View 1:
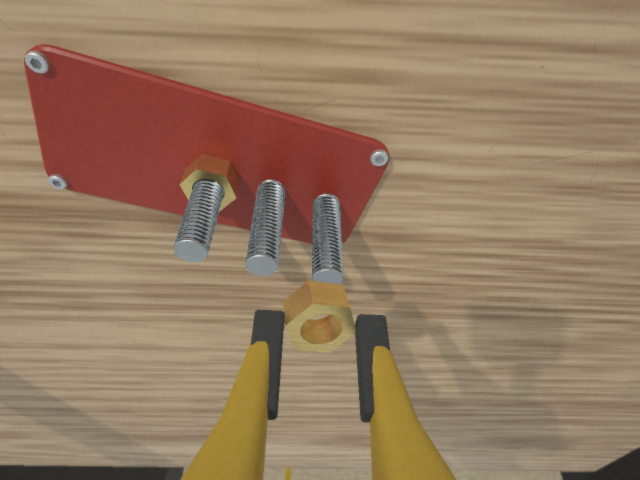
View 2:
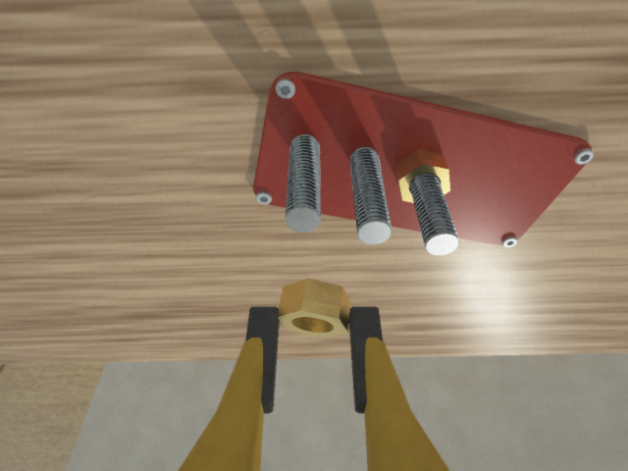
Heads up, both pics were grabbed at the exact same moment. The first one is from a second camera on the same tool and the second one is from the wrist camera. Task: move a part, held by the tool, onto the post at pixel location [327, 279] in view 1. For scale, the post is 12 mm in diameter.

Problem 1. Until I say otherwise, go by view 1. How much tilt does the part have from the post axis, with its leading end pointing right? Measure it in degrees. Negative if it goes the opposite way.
-9

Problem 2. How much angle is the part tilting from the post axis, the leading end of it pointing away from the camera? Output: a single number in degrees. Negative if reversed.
11

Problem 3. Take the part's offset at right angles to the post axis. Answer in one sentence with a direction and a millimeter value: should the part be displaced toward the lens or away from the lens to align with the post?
It should be displaced 13 mm away from the lens.

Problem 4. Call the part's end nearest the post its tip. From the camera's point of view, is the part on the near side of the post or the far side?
The near side.
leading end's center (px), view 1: (316, 305)
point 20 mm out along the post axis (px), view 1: (328, 327)
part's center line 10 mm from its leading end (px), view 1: (321, 328)
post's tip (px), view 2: (302, 221)
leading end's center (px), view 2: (317, 293)
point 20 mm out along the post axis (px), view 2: (301, 269)
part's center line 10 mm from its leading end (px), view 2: (312, 324)
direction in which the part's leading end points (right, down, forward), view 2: [0.14, -0.84, 0.53]
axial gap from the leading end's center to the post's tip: 20 mm
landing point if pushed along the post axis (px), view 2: (317, 246)
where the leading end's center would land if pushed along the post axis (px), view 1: (317, 256)
